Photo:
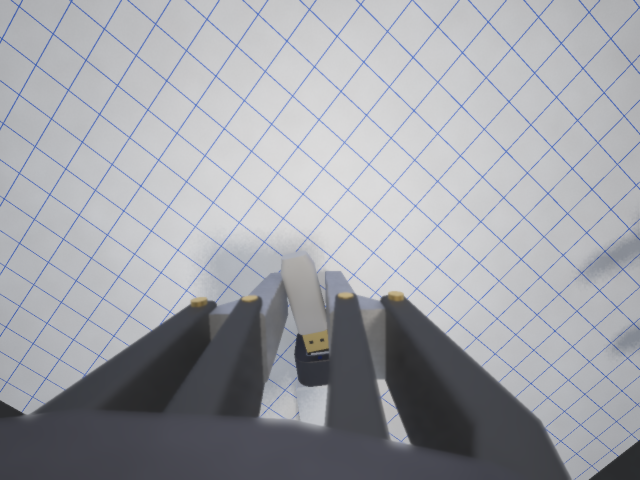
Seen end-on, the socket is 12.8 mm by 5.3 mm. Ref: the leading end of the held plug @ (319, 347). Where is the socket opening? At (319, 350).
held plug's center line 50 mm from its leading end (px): (294, 256)
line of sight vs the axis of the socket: 54°
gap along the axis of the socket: 4.2 mm
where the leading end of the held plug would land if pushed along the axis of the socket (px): (320, 354)
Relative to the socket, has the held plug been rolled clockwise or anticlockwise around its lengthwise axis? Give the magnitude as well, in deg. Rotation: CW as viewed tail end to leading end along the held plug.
0°
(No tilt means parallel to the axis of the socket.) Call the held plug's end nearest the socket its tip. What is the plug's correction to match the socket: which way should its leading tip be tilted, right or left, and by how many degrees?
Left, 6 degrees
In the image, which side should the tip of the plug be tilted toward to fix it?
Left
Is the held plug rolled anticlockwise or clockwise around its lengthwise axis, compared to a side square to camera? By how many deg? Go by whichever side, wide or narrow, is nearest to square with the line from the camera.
clockwise, 9°
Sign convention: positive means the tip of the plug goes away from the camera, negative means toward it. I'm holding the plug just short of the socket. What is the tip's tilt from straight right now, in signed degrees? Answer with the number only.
6
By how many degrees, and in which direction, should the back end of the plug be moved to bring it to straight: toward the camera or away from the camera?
6°, away from the camera
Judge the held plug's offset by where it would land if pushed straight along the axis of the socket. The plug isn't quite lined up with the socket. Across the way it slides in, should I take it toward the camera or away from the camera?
away
